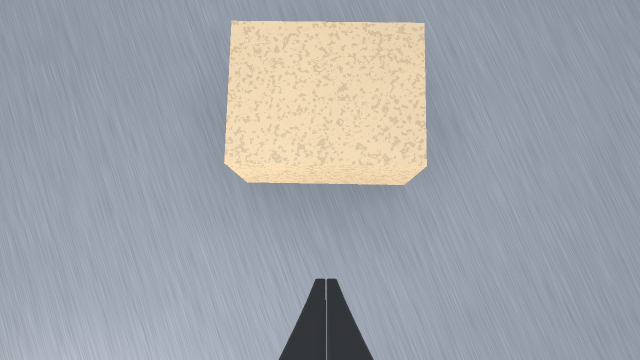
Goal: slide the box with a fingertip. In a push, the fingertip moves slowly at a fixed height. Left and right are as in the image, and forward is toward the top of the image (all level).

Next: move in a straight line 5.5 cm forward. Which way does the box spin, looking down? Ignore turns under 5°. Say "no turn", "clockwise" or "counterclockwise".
no turn

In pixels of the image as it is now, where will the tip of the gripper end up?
(324, 127)

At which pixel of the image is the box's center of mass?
(326, 111)

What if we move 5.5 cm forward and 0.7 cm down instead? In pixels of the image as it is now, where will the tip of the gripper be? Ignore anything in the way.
(325, 134)

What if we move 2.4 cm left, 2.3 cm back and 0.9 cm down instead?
(255, 355)
